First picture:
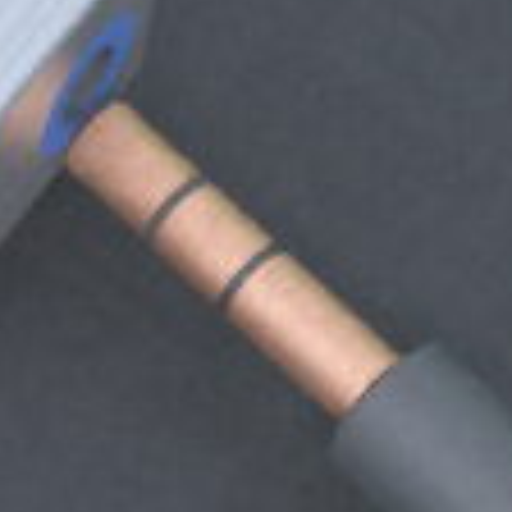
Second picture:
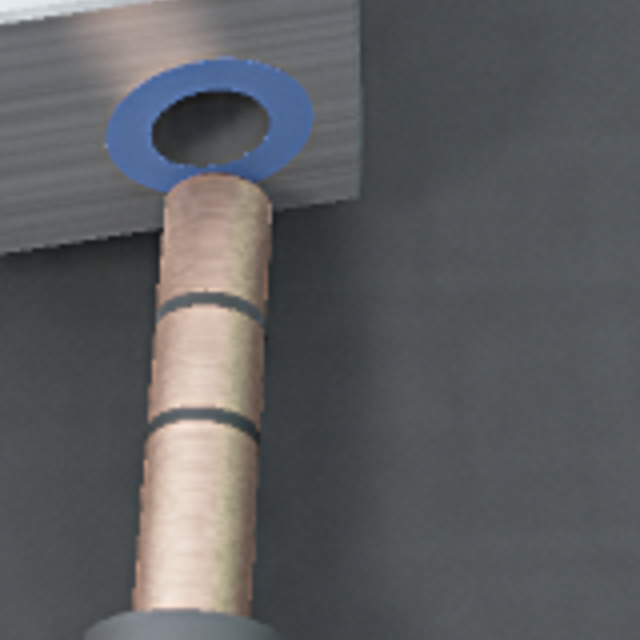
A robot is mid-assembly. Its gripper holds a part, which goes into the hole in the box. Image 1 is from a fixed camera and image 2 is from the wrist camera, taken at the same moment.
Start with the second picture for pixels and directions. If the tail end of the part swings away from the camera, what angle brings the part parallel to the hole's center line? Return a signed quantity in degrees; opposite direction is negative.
0
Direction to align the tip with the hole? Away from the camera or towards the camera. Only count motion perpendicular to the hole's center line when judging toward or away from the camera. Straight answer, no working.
Towards
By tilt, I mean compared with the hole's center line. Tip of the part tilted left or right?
Right
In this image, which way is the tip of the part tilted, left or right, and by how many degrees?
Right, 12 degrees
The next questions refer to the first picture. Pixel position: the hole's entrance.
[87, 84]
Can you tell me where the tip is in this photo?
[88, 127]
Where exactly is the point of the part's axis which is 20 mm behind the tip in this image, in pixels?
[283, 308]
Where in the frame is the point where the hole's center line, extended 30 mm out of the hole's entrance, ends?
[443, 302]
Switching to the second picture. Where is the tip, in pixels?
[219, 193]
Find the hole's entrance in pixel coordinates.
[210, 129]
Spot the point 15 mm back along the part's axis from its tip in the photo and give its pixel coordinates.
[205, 410]
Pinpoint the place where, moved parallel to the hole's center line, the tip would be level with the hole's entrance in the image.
[218, 185]
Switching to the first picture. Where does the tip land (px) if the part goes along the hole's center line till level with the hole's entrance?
[81, 123]
